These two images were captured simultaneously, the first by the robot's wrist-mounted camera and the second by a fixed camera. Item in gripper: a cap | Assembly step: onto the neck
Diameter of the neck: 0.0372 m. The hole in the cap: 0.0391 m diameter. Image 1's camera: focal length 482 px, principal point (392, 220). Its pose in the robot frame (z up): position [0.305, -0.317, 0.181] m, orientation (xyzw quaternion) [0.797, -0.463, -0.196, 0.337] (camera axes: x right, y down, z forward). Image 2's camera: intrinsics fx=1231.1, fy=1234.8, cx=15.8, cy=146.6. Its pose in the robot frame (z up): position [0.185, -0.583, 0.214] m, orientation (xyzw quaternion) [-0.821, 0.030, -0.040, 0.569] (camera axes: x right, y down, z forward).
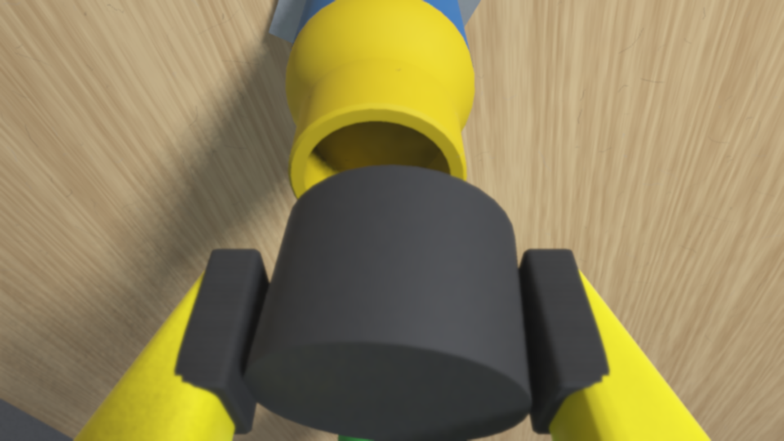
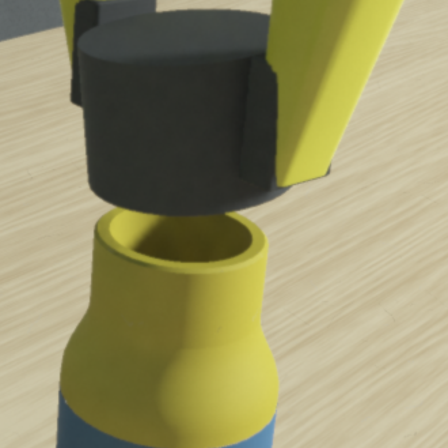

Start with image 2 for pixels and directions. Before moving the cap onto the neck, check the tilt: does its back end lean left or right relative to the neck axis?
left
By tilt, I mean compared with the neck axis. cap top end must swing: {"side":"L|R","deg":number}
{"side":"R","deg":7.0}
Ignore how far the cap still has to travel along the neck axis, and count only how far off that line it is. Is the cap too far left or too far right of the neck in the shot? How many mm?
Right, 1.3 mm
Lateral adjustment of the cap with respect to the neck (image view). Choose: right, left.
Left
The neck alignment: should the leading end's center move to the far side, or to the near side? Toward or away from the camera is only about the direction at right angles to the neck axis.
far side
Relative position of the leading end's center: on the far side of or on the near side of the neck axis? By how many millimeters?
near side, 5.0 mm
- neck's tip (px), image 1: (377, 182)
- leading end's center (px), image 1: (399, 244)
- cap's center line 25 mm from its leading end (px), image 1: (388, 372)
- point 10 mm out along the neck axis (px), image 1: (376, 216)
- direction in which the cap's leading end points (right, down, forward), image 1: [0.08, -0.77, 0.63]
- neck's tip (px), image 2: (180, 231)
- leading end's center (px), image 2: (191, 176)
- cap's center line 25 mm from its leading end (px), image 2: (186, 58)
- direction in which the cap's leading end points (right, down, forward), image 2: [0.09, 0.94, 0.33]
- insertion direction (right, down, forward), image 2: [-0.03, 0.94, 0.35]
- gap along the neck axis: 14.9 mm
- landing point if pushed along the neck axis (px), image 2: (185, 242)
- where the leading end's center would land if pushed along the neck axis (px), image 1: (398, 191)
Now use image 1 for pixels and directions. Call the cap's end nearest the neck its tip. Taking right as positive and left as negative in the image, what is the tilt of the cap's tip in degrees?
4.7°
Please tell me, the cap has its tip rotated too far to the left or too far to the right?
Too far to the right.
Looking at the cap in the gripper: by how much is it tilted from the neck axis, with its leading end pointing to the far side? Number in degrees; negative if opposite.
-5.2
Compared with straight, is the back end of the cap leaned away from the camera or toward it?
Away from the camera
